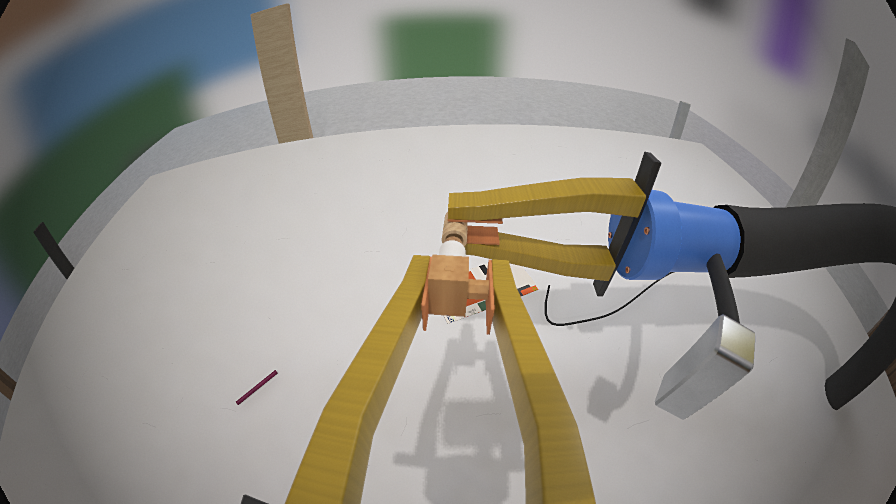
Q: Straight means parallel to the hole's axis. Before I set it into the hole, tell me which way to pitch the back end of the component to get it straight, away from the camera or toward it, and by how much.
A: Away from the camera by 6°
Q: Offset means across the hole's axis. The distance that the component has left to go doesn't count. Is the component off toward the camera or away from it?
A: toward
